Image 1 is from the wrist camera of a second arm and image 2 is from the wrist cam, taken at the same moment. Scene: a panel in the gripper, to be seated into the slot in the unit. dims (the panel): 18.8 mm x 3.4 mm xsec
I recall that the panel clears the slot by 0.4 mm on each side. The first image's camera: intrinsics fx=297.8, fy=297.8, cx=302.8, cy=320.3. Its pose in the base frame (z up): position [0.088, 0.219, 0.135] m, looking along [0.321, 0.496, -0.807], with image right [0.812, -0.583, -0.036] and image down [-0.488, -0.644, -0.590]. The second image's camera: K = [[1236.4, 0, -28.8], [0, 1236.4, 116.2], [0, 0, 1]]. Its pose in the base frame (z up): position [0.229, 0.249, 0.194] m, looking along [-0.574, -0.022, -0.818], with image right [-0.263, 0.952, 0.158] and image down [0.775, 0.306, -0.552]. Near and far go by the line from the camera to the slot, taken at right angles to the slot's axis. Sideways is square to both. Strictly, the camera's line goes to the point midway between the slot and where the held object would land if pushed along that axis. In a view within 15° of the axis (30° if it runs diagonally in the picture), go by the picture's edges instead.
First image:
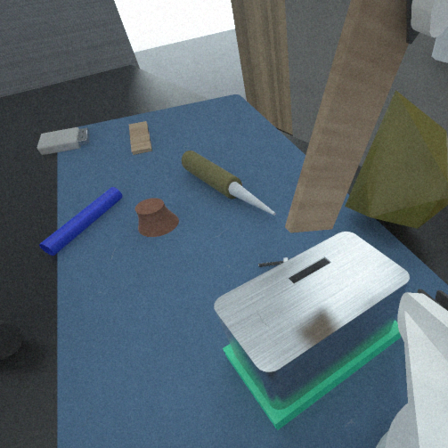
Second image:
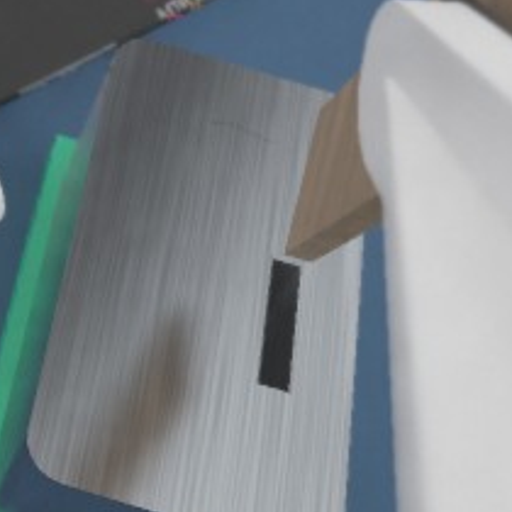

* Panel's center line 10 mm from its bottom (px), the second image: (337, 168)
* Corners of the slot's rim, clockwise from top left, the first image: (288, 277), (324, 257), (330, 262), (294, 283)
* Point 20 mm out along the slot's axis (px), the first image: (308, 230)
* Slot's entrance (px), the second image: (281, 322)
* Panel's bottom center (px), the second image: (314, 185)
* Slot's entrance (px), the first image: (309, 269)
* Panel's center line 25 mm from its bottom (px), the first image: (337, 150)
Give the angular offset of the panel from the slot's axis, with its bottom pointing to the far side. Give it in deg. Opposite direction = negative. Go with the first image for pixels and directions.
-9
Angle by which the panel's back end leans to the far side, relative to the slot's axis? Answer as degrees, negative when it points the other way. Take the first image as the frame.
9
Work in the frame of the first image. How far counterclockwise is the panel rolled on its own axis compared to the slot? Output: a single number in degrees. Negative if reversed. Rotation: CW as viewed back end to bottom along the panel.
-2
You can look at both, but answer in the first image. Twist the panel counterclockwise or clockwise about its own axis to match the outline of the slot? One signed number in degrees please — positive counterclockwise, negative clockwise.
2
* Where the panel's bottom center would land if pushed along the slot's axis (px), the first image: (310, 282)
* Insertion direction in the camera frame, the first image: [0.04, 0.59, 0.81]
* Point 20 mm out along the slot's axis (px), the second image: (340, 255)
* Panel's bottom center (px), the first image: (309, 228)
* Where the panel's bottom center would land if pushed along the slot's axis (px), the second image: (241, 281)
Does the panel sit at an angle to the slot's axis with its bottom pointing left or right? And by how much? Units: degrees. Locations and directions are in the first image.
20° left
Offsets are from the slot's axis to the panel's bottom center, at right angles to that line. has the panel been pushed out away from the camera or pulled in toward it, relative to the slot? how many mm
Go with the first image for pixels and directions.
pulled in toward the camera, 7.6 mm
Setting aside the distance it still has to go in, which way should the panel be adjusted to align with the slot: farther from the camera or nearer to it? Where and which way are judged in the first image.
Farther
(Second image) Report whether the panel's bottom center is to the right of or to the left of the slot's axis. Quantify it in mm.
7.6 mm left
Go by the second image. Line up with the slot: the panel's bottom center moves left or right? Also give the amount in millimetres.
7.6 mm right
